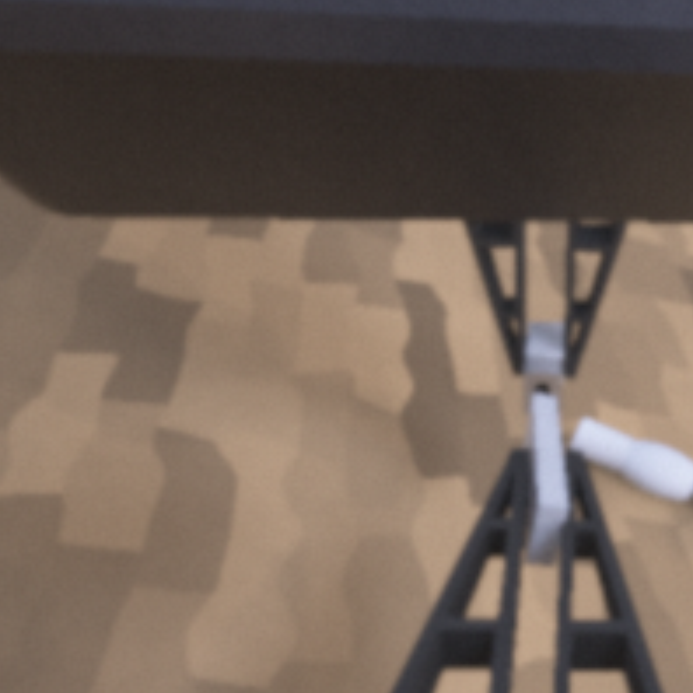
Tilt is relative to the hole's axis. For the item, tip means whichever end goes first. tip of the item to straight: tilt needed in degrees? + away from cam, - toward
-8°

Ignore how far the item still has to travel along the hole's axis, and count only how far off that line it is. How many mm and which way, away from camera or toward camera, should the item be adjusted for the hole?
20.0 mm away from the camera.

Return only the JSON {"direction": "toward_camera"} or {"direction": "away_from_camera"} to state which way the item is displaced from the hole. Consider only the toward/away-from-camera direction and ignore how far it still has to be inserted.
{"direction": "toward_camera"}

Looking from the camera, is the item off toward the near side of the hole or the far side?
Near side

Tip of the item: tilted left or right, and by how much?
Left by 4°

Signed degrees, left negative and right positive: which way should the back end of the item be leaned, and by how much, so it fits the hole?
-4°

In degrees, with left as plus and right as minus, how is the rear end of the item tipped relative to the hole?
-4°
